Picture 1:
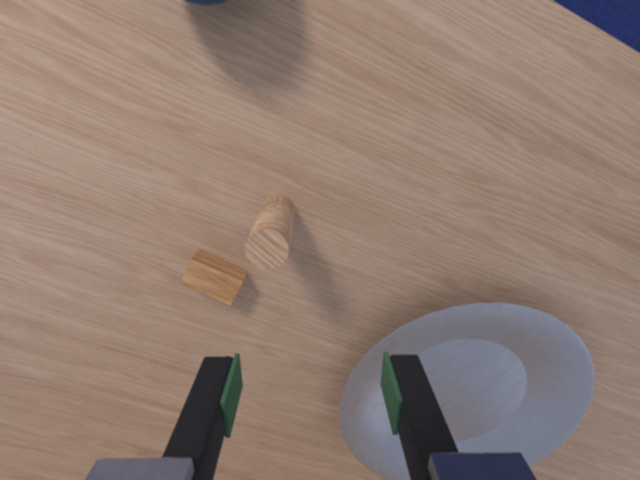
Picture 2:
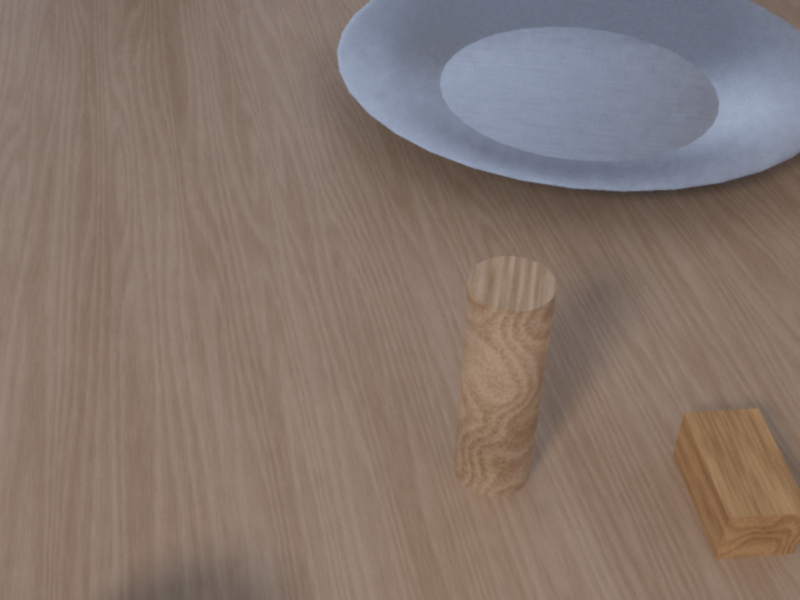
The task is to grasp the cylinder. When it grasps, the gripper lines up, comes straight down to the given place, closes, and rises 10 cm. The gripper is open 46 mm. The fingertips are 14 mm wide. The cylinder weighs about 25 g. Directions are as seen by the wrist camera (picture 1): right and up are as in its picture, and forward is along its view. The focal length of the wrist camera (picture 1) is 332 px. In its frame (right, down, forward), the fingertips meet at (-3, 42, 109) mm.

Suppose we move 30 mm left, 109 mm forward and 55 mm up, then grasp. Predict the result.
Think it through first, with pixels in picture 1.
Open fingertips: (235, 220) and (305, 220)
Their height above the table: 51 mm
Way in: clear.
The fingers overlap it by 29 mm from their tips.
Width at the pads: 24 mm
Once gripped, the pads press on it about 10° from head-on.
Weight: about 25 g
Center of mass: (273, 226), 8 mm horizontally from the middle of where it's gripped
The pads can hold that.
Answer: It's held firmly, and lifts cleanly.

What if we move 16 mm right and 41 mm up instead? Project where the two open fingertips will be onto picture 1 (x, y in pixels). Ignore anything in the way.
(290, 244) and (430, 244)

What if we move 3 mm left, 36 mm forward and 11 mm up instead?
(255, 312) and (360, 311)

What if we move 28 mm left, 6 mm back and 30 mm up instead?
(145, 280) and (295, 280)

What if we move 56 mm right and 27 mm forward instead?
(395, 343) and (506, 342)
